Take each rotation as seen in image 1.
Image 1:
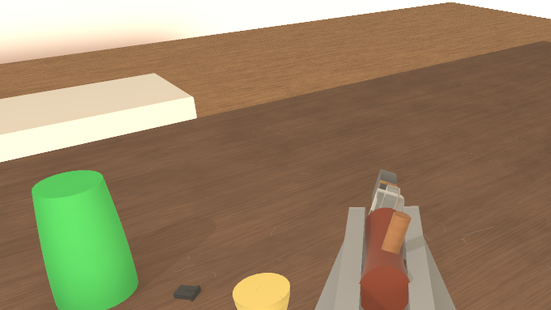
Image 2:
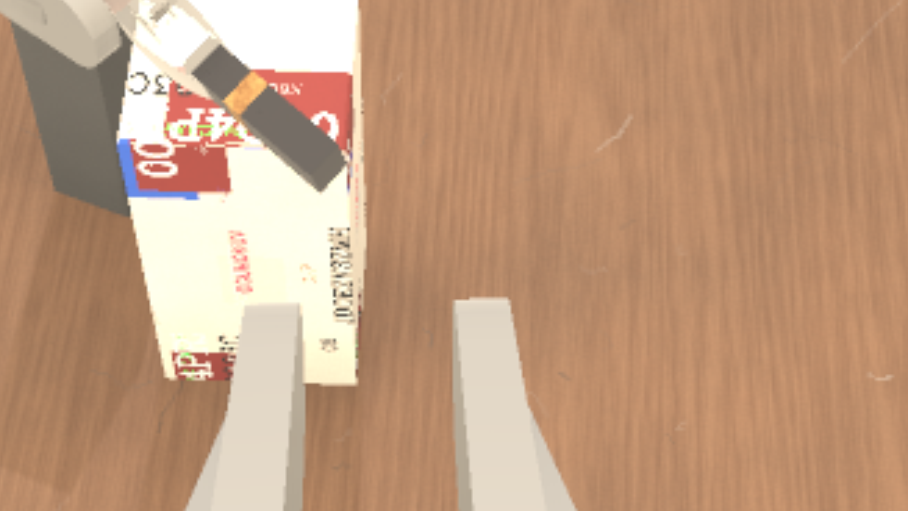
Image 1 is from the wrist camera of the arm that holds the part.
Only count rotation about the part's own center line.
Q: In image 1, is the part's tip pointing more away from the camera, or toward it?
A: away

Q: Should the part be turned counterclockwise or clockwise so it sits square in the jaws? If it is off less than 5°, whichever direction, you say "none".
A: counterclockwise

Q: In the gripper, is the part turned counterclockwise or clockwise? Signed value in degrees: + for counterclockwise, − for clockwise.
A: -19
